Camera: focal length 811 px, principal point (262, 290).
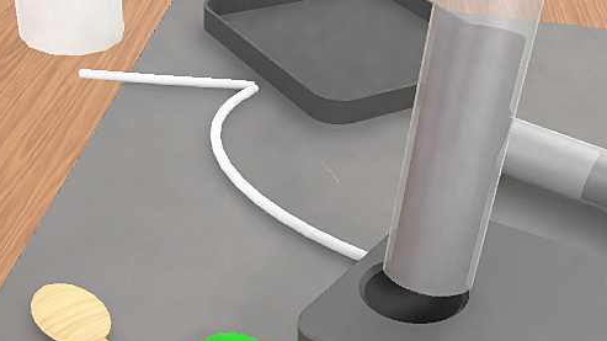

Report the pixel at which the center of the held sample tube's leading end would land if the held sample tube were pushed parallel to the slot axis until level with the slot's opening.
(426, 284)

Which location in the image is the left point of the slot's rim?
(364, 283)

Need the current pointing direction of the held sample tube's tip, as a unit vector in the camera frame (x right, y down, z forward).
[-0.10, 0.88, 0.47]

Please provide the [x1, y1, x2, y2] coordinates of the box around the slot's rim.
[364, 261, 463, 319]

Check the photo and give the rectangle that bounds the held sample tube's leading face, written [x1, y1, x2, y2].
[387, 258, 467, 296]

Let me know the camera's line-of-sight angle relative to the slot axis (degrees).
53

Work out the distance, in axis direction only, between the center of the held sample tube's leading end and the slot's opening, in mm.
3

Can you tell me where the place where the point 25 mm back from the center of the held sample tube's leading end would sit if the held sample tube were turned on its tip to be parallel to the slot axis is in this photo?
(434, 209)

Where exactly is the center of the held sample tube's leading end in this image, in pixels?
(427, 276)

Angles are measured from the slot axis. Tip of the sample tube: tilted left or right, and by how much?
Left by 5°

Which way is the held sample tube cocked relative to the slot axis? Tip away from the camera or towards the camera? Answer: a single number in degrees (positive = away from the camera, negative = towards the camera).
-10

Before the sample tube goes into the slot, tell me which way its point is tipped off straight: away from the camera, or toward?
Toward

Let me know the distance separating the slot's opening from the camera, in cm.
26.4 cm

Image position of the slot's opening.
(413, 289)

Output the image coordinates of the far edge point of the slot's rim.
(416, 261)

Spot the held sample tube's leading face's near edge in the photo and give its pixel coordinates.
(426, 294)

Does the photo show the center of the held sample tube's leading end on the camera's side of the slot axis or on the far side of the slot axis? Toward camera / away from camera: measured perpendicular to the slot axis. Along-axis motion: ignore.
Far side

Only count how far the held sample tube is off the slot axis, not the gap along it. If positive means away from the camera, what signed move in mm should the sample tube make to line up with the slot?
-3 mm
